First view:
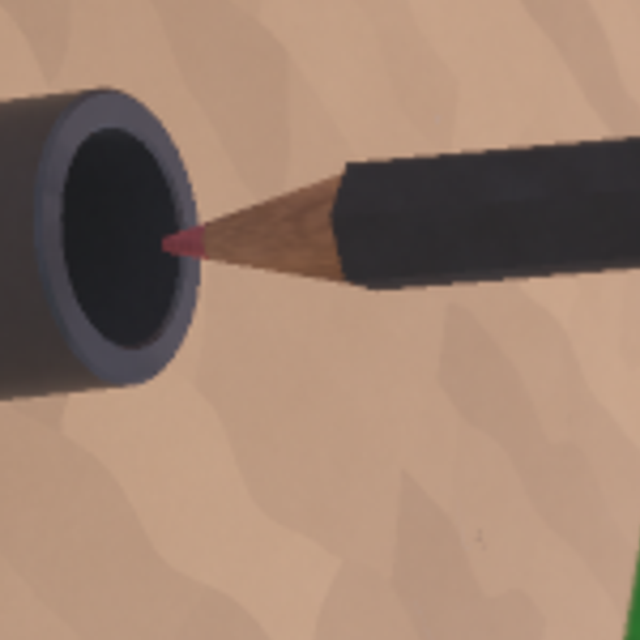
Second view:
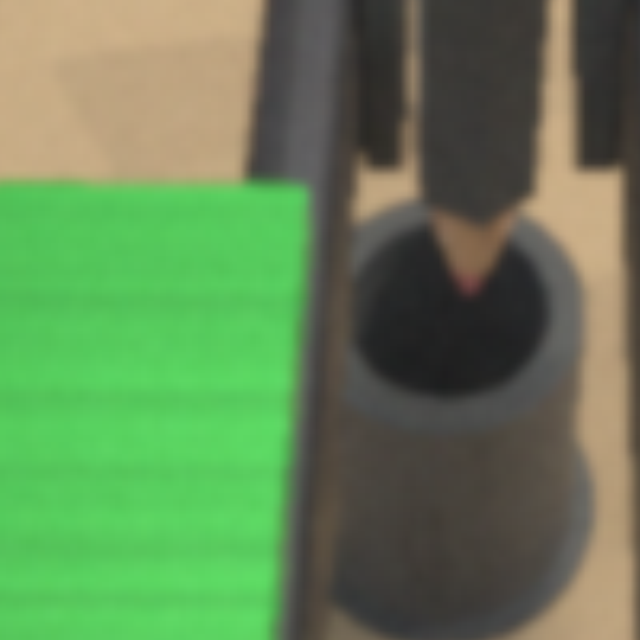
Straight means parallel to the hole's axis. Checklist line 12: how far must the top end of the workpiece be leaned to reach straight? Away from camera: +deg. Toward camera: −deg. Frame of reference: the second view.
2°
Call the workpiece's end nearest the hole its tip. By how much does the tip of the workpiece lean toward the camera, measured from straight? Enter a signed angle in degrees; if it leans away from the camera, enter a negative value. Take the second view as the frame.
-2°
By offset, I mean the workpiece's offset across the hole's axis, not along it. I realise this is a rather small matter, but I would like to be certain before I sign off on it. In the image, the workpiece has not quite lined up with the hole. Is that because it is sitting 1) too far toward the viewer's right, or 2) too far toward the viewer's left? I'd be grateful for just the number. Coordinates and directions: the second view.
1
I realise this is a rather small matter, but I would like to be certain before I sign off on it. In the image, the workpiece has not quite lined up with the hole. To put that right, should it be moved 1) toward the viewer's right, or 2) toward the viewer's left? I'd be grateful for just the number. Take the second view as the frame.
2
